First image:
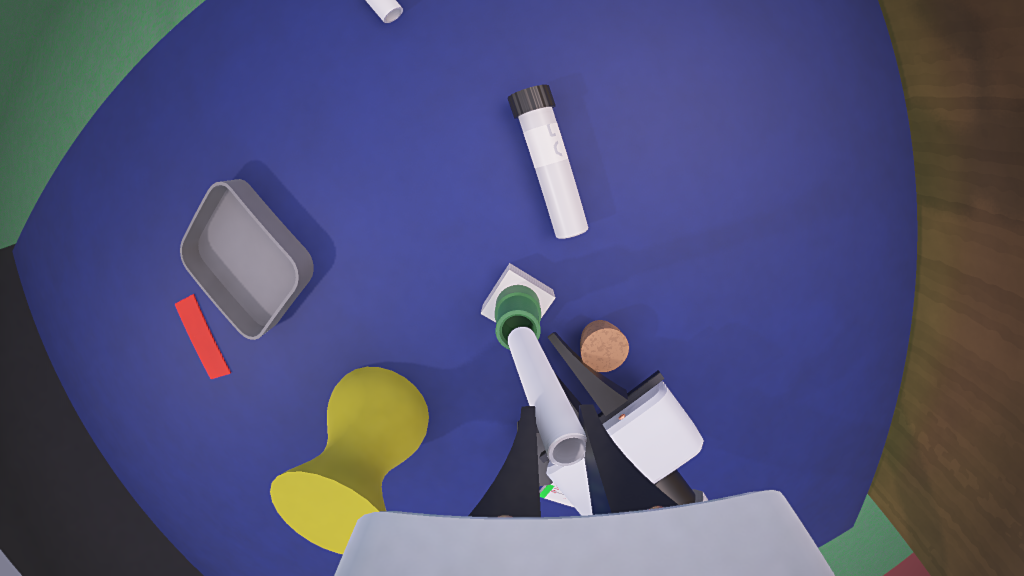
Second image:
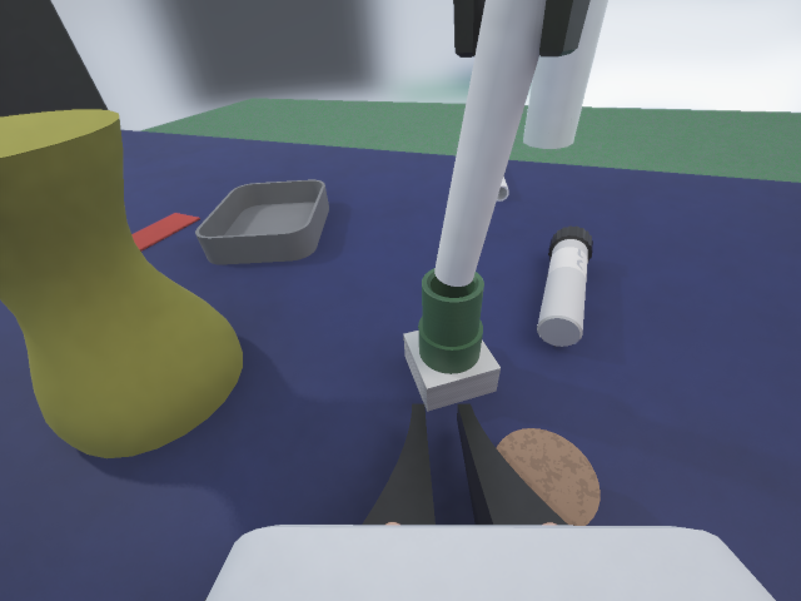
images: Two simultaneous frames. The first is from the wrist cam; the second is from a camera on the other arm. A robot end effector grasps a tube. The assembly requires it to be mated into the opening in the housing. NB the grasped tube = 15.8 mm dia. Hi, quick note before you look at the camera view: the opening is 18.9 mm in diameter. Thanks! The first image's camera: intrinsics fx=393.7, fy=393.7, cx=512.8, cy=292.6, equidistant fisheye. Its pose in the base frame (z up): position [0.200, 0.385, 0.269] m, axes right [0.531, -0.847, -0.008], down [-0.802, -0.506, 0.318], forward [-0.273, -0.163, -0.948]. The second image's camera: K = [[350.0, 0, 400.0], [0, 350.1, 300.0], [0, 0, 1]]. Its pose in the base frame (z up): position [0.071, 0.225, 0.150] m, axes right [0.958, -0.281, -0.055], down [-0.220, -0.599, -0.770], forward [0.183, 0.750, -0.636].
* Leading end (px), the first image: [521, 339]
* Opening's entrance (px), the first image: [518, 331]
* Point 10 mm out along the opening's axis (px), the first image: [518, 338]
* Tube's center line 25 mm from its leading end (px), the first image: [530, 360]
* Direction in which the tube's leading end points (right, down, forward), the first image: [-0.16, -0.31, 0.94]
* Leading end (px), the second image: [454, 273]
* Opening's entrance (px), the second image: [452, 281]
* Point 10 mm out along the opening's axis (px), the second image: [453, 261]
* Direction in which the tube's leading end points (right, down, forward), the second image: [-0.07, 0.70, 0.71]
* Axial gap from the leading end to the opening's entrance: 6.5 mm
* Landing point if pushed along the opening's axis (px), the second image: [453, 286]
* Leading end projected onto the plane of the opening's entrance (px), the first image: [521, 335]

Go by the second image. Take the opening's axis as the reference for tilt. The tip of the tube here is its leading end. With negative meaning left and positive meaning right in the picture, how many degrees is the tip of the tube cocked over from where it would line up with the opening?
-8°

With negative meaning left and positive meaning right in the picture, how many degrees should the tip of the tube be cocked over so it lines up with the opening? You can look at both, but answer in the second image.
8°

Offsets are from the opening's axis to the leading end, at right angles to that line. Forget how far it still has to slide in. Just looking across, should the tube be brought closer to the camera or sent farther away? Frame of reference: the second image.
farther away

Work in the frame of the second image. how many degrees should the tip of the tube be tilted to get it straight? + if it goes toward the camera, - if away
+5°

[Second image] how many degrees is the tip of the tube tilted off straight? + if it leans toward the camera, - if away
-5°
